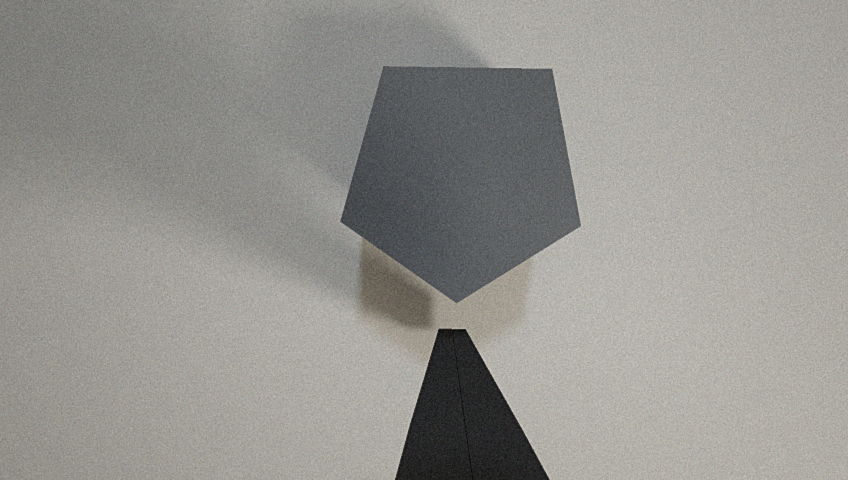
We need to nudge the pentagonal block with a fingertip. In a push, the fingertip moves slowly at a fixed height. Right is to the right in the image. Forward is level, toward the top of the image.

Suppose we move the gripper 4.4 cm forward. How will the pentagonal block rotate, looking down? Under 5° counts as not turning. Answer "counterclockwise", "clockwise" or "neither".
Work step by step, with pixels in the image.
The push goes from (451, 344) to (454, 236).
In the image, it goes mostly up.
The center of mass is at (456, 178).
The push's line passes through the center of mass.
Pushing up, through the center of mass, slides it with almost no turn.
Answer: neither

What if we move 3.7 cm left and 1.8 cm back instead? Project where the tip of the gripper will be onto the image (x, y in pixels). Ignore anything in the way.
(359, 381)

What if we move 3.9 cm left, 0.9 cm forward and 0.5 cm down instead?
(354, 316)

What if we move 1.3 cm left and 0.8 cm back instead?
(419, 361)

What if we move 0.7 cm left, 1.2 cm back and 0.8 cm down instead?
(432, 358)

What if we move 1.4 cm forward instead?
(452, 313)

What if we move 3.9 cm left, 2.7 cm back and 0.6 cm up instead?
(354, 410)
